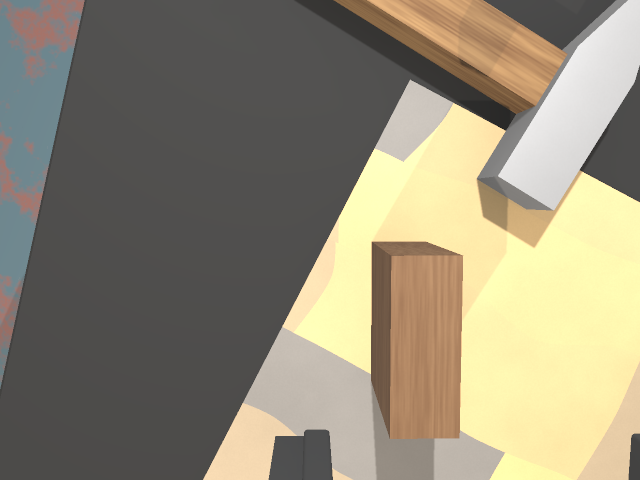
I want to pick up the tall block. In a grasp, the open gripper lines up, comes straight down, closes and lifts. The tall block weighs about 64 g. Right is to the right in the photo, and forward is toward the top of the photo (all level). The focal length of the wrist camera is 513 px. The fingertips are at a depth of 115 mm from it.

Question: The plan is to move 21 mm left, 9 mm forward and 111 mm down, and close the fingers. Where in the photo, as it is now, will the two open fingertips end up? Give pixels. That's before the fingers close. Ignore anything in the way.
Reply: (272, 321) and (425, 323)

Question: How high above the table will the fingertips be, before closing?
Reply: 23 mm

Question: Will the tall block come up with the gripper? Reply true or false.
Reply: false

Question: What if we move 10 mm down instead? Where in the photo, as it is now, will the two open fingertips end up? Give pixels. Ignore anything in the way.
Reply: (327, 455) and (602, 458)

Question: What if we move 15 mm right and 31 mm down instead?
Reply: (376, 417) and (611, 420)

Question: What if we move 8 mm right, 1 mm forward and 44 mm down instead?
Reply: (350, 397) and (566, 400)

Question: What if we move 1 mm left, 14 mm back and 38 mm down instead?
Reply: (320, 452) and (542, 454)
